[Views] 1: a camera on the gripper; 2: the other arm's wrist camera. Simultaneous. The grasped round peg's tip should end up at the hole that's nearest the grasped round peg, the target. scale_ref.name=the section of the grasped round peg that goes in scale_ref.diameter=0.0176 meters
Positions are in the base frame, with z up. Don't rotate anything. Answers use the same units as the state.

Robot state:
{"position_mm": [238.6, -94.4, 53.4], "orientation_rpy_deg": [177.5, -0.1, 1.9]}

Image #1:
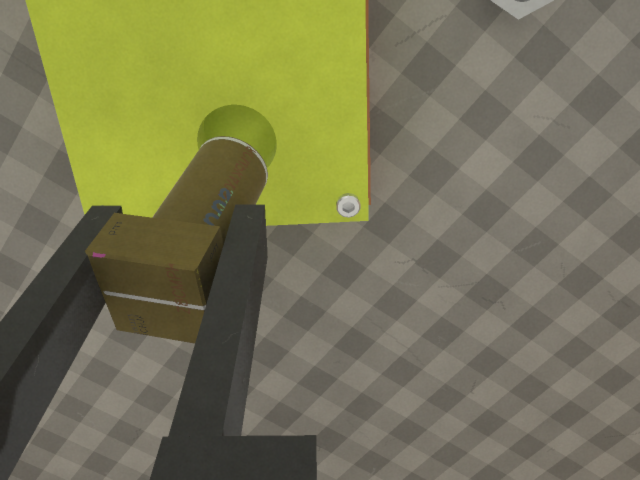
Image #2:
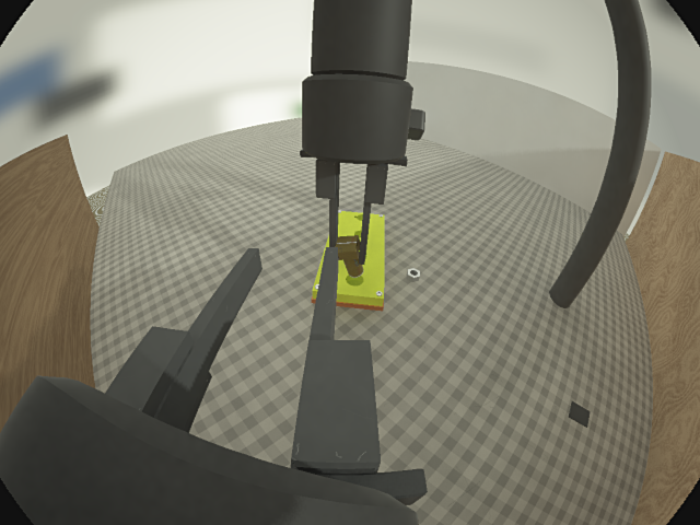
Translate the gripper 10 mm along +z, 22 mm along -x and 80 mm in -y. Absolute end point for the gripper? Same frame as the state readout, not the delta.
[216.6, -174.4, 63.4]
